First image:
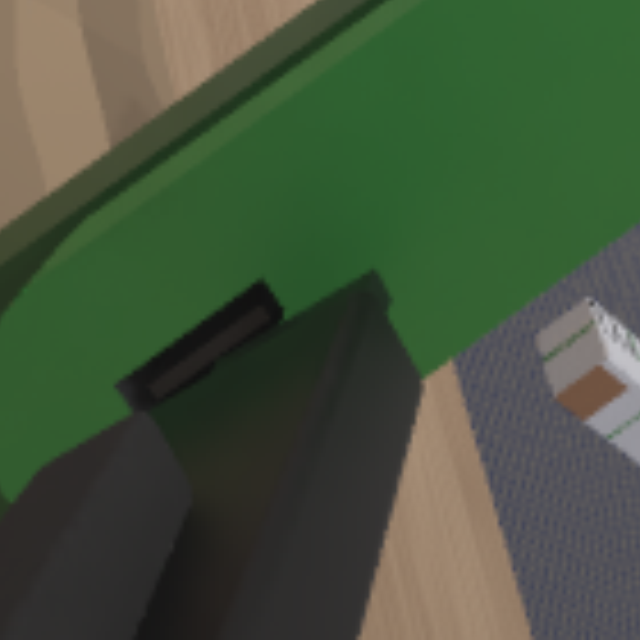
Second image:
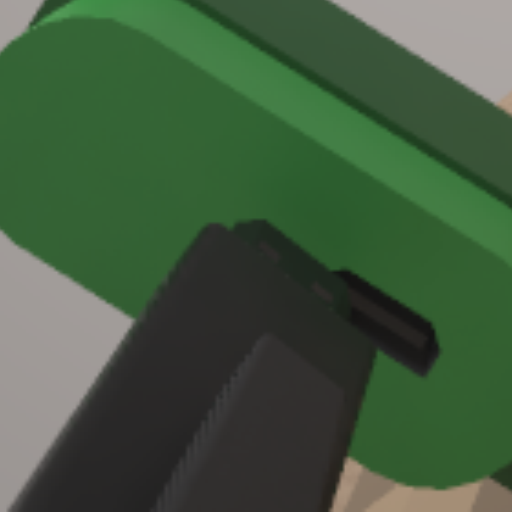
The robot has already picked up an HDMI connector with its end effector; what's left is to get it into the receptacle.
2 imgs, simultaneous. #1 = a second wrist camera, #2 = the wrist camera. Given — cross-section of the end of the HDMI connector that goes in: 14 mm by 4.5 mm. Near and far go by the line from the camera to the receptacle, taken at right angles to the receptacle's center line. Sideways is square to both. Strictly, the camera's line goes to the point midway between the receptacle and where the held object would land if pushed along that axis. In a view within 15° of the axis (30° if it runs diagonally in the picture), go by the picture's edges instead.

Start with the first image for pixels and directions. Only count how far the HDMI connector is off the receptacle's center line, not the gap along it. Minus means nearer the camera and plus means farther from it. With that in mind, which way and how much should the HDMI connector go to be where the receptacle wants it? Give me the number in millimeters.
+7.7 mm

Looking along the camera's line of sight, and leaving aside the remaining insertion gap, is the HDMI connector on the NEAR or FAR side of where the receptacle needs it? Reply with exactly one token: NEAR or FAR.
NEAR

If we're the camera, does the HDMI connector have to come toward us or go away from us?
away from us

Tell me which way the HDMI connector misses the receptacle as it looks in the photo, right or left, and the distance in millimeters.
Right, 6.8 millimeters

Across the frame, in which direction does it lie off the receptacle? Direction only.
right

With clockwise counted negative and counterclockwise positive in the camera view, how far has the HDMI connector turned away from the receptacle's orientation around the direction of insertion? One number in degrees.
-6°
